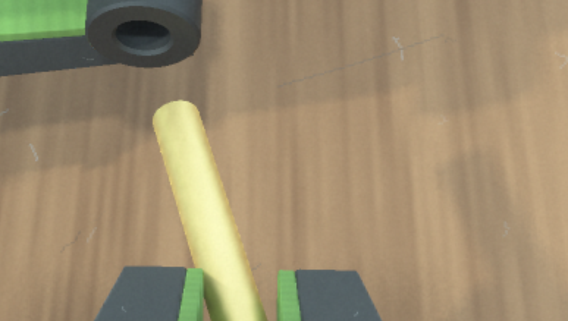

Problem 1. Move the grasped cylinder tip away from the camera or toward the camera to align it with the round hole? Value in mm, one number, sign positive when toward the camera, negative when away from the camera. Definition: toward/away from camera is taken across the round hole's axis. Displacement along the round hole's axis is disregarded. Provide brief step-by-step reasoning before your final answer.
Tip at (175,117), round hole at (142,38)
Gap along the axis ≈ 8.4 mm
Pushed straight in, it lands at (178,62)
Its miss has a component of 21.2 px away from the camera
Scale that way ≈ 4.29 px/mm
Offset = 21.2 / 4.29 = 4.9 mm
So: 4.9

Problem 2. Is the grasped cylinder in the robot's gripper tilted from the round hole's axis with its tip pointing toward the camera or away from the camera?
Away

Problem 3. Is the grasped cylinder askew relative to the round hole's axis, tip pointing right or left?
Left

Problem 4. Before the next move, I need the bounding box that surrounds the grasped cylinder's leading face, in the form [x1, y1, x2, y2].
[152, 100, 198, 134]

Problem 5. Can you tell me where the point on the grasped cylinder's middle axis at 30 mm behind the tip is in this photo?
(234,304)

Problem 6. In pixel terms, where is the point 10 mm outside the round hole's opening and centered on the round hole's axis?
(138,106)

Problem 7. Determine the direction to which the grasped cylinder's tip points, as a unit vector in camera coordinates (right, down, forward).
[-0.26, -0.77, 0.59]

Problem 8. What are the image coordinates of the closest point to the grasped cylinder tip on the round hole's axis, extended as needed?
(139,95)
